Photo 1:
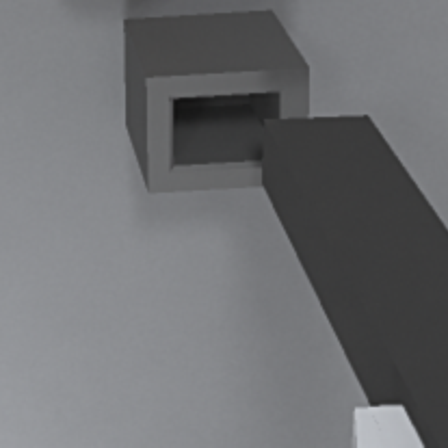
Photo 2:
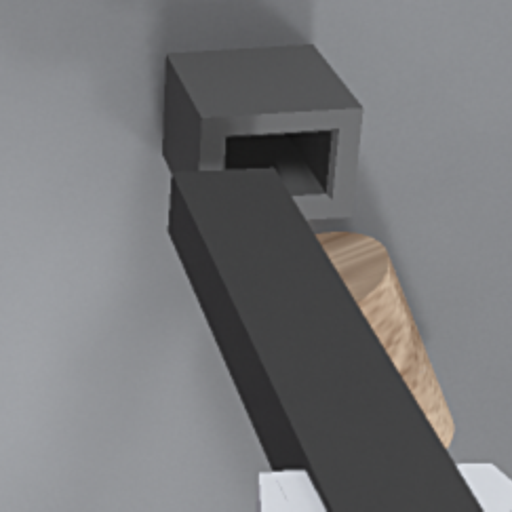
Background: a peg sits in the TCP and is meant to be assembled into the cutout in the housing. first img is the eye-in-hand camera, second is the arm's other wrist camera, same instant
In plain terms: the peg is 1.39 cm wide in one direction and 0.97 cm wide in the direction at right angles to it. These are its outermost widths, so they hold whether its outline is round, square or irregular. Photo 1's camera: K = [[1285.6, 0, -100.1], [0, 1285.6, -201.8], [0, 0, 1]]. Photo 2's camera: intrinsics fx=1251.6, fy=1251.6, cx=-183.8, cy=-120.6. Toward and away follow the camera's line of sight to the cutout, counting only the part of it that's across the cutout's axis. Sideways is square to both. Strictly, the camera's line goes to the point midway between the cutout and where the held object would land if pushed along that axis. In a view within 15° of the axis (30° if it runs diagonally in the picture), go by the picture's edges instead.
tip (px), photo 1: (314,149)
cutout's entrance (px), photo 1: (227,131)
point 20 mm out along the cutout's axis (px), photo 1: (268,215)
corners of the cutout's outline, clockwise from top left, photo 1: (174,100), (282,93), (281,162), (174,168)
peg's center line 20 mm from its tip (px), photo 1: (367,239)
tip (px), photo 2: (220,200)
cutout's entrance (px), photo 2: (278,168)
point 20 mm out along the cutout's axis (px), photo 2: (334,259)
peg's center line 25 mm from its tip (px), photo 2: (285,326)
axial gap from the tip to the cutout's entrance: 6.2 mm
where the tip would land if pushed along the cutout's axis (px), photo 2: (206,174)
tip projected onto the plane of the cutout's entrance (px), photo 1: (300,125)
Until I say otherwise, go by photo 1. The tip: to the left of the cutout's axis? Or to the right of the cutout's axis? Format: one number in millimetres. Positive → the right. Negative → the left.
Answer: 9.2
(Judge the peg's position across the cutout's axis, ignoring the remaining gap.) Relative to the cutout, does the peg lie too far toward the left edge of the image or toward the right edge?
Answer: It lies too far toward the right edge.
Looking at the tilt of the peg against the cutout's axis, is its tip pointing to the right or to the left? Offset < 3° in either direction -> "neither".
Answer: neither
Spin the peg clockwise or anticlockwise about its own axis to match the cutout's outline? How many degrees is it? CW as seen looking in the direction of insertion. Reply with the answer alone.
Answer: 1° anticlockwise
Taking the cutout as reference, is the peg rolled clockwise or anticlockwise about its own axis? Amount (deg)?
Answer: 1° clockwise
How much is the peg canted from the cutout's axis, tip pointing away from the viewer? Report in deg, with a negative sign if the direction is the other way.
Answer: 0
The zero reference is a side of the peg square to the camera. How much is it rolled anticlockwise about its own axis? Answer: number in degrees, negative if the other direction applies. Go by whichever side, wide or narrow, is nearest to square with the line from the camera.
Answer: -29
